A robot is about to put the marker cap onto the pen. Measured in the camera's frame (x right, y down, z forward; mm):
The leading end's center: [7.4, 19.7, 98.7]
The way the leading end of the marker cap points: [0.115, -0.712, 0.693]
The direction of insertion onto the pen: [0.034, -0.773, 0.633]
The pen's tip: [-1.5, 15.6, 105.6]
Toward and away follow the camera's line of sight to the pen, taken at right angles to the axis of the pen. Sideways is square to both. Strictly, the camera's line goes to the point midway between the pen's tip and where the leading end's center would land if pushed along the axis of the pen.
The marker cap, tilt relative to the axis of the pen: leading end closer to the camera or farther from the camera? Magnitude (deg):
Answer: Farther, 5°
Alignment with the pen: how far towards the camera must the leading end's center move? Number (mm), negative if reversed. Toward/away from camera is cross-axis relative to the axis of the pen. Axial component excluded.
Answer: -2.6
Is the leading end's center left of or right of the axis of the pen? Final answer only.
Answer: Right
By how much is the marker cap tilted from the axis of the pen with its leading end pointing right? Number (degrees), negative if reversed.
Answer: +5
